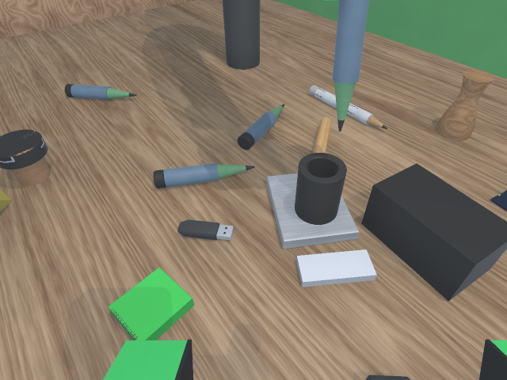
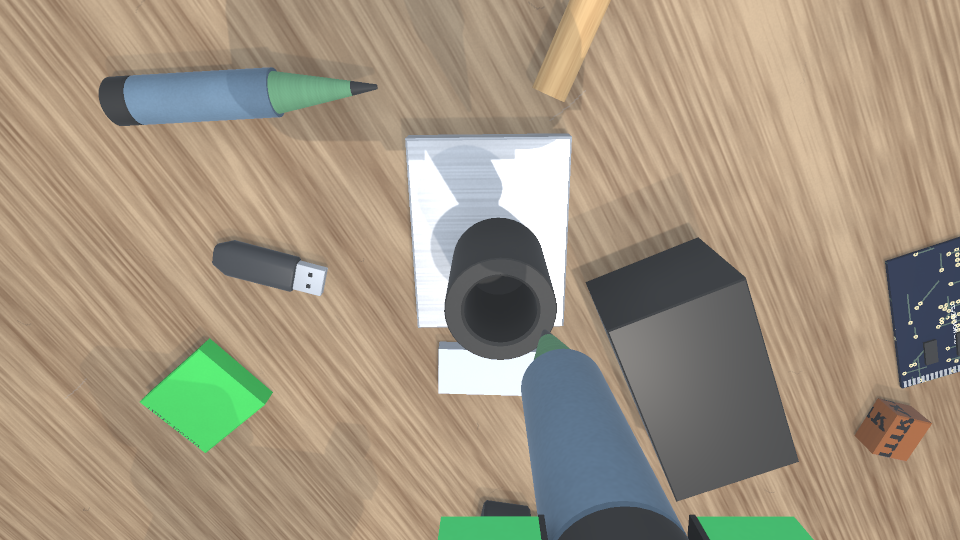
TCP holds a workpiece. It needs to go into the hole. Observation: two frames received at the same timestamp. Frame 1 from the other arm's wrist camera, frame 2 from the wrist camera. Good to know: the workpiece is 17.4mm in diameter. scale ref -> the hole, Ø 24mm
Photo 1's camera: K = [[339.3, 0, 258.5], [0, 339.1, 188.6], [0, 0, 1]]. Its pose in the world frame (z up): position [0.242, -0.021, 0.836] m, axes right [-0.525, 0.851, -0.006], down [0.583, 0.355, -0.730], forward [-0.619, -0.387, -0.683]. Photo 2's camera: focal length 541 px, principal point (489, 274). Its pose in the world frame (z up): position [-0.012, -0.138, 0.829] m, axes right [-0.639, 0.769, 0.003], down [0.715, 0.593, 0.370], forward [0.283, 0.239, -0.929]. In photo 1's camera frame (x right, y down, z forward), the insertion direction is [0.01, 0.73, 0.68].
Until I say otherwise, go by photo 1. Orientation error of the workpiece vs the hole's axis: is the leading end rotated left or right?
Right
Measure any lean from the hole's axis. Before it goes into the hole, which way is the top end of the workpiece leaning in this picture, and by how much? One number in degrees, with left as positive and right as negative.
4°
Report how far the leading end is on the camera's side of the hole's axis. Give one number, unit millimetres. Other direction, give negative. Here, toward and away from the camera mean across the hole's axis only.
-10.4
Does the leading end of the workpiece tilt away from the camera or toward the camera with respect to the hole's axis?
Toward
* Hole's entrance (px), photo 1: (322, 166)
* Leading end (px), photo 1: (339, 131)
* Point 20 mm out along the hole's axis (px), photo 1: (325, 145)
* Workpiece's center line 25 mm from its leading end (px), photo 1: (343, 97)
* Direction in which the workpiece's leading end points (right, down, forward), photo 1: [0.03, 0.83, 0.55]
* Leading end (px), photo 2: (544, 332)
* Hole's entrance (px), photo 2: (500, 311)
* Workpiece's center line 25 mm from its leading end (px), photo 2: (555, 366)
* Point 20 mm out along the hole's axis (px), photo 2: (502, 341)
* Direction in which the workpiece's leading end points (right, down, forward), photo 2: [0.00, -0.21, 0.98]
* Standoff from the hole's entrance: 27.1 mm
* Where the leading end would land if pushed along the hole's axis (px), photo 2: (536, 292)
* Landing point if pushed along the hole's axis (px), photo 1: (334, 160)
